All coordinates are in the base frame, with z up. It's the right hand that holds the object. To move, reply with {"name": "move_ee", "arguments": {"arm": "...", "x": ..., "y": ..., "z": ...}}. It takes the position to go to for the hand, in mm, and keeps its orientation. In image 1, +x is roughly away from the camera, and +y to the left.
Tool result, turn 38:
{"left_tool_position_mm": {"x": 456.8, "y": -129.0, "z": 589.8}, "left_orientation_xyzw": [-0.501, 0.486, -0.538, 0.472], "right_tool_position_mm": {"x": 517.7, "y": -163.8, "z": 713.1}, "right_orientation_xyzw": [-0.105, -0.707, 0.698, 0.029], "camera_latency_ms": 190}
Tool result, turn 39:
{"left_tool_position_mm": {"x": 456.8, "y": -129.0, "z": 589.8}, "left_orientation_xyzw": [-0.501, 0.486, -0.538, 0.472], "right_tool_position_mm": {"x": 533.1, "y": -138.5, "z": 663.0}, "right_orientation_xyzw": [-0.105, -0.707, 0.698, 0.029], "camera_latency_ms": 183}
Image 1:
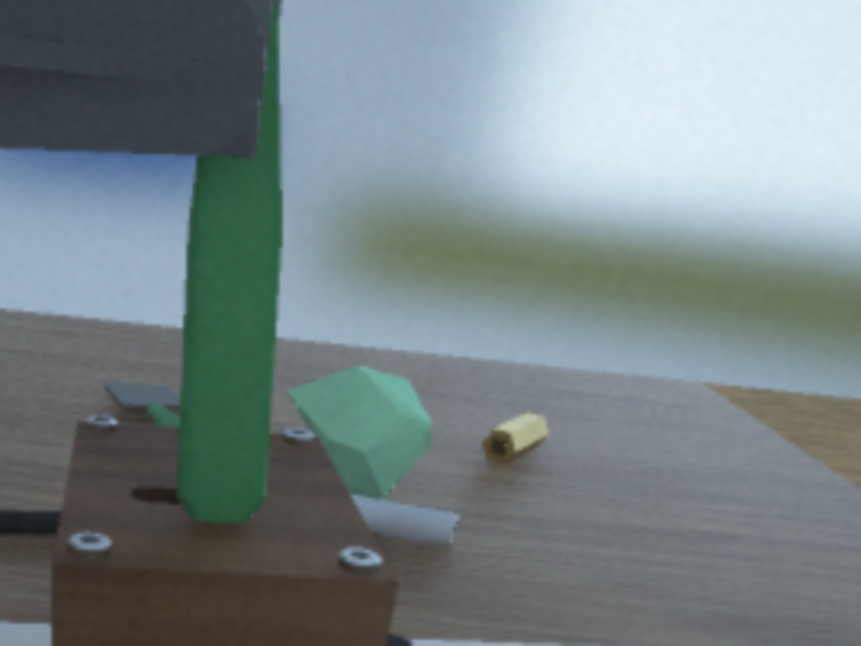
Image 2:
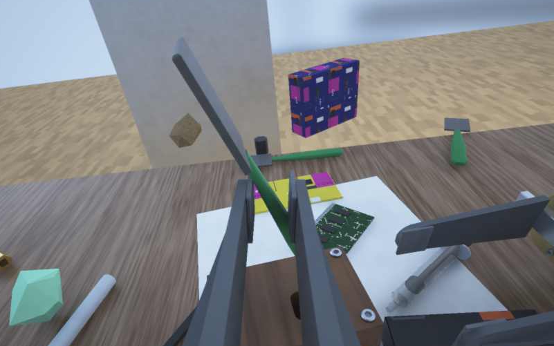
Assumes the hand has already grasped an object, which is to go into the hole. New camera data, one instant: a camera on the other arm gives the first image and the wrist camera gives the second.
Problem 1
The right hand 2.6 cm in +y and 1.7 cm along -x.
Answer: {"name": "move_ee", "arguments": {"arm": "right", "x": 516.1, "y": -112.5, "z": 663.0}}
